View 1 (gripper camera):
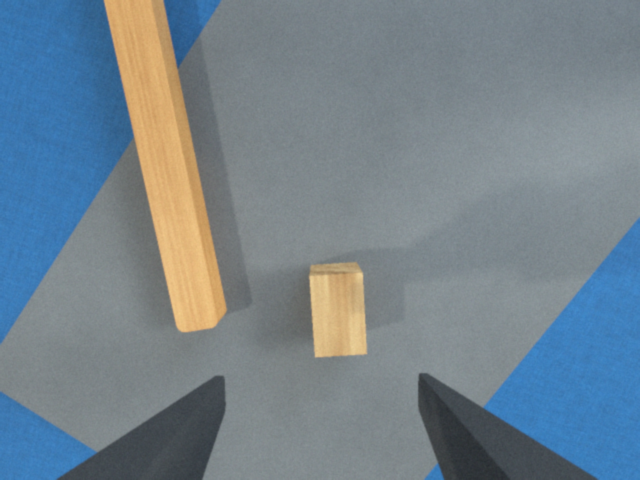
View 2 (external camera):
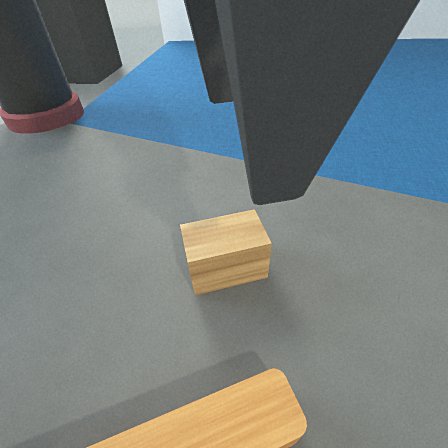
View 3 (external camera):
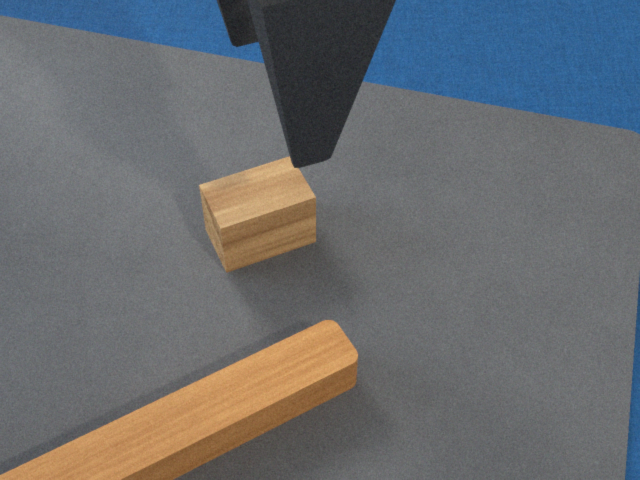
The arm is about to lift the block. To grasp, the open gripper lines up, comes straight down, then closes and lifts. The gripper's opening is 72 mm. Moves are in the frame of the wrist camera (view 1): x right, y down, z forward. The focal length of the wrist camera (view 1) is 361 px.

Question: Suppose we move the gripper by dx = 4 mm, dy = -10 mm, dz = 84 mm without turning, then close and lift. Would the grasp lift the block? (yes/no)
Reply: yes

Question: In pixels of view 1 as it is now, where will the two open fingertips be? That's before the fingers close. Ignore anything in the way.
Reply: [268, 317] and [387, 316]

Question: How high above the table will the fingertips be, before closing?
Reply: 8 mm
